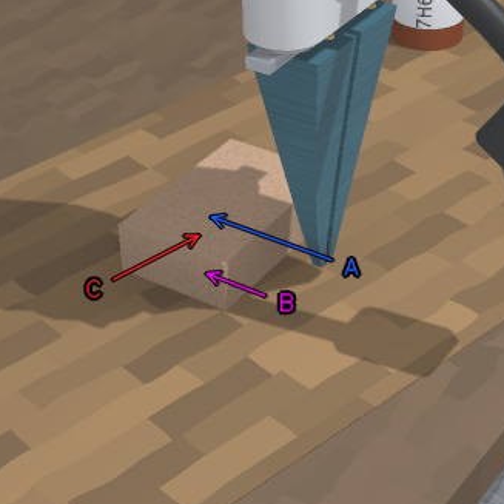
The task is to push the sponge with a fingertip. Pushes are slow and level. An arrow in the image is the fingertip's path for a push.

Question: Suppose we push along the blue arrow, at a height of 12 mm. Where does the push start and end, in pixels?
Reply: From [332, 260] to [211, 216]

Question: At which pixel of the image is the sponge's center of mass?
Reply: [228, 219]

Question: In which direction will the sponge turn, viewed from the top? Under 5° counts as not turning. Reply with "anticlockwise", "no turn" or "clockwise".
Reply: no turn
